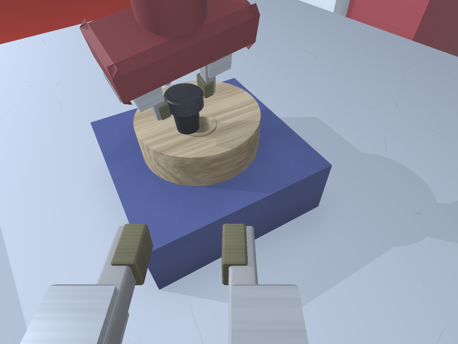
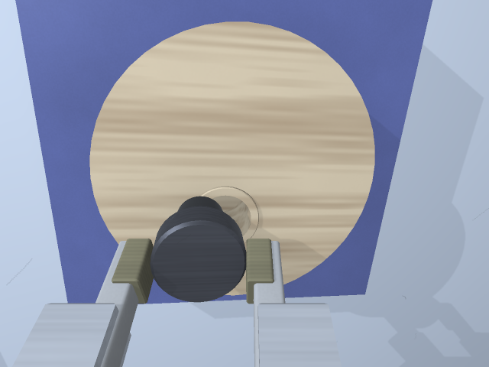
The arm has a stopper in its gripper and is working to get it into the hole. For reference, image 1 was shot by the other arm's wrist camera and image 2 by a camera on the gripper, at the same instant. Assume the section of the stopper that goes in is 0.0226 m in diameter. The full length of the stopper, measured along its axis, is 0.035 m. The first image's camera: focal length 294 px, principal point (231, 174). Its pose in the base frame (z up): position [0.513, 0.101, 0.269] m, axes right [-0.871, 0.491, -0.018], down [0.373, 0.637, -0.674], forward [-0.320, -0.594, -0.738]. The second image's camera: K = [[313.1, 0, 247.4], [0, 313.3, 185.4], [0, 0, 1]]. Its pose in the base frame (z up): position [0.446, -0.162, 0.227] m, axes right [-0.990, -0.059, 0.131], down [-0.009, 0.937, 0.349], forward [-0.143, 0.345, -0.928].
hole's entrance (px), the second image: (224, 220)
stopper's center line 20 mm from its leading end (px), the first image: (185, 108)
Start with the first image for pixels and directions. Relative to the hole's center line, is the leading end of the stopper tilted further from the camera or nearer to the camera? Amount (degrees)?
0°
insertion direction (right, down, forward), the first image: [0.02, 0.67, 0.74]
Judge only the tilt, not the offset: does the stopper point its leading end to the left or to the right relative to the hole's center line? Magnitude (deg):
0°
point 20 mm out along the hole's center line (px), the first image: (197, 105)
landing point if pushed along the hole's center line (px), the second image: (200, 217)
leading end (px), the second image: (200, 217)
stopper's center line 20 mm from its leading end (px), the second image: (200, 241)
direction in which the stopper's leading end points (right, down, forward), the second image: [-0.14, -0.35, 0.93]
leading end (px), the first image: (188, 127)
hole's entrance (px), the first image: (199, 124)
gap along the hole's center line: 0.2 mm
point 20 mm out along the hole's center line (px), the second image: (227, 244)
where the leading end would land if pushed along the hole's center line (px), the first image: (188, 127)
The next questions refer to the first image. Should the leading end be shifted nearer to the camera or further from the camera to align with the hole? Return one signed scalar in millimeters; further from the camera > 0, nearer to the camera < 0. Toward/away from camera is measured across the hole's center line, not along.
2.2
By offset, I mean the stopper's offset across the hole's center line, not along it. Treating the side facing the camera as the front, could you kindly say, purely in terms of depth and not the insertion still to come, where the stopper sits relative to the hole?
In front of it
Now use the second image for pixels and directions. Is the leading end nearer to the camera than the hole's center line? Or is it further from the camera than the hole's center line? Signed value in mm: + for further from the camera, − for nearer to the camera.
-2.1
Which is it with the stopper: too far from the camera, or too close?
Too close to the camera, 2.1 mm.
